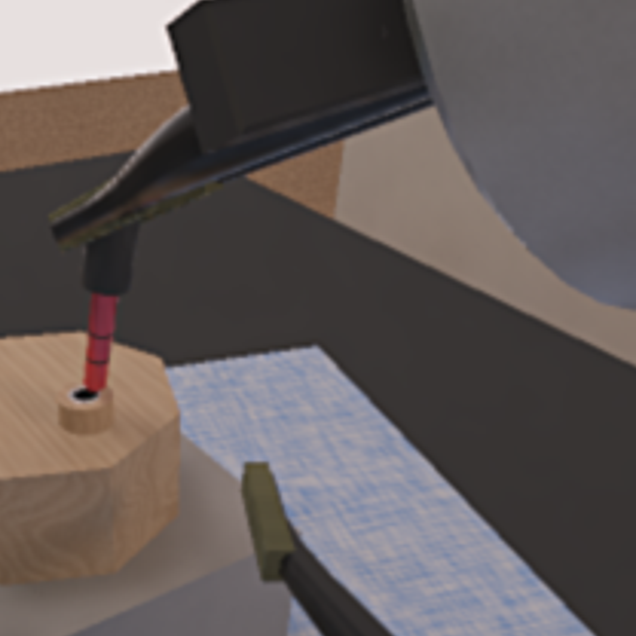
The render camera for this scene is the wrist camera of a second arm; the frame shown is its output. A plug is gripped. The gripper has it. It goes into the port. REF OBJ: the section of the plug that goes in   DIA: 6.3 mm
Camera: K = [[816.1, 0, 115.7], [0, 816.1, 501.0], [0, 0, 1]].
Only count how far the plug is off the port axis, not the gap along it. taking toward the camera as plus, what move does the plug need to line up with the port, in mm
+2.5 mm

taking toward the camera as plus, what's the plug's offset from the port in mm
-2.5 mm

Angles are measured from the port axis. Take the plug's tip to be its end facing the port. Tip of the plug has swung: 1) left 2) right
1

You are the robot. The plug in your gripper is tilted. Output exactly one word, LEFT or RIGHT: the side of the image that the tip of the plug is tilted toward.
LEFT

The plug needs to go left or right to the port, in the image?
Left

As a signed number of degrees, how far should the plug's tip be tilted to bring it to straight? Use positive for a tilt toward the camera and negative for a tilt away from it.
+6°
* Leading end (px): (94, 386)
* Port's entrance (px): (85, 394)
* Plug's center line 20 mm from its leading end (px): (101, 320)
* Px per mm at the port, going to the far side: 2.0

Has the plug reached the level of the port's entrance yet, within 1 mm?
Yes
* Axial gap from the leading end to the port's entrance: 0.9 mm
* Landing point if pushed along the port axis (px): (94, 389)
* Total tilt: 10 deg
